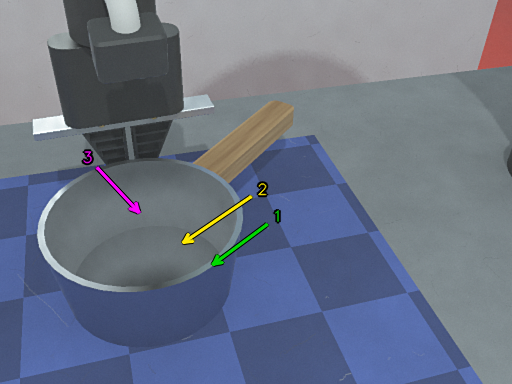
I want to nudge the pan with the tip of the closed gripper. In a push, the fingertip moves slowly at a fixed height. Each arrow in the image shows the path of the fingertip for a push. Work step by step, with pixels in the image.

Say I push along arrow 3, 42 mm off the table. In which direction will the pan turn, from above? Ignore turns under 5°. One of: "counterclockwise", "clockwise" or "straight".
Center of mass: (156, 248)
Path: (97, 168) to (138, 211)
Looking along the push, its line passes 2 mm right of the center of mass.
That leaves almost no lever to turn it.
Answer: straight
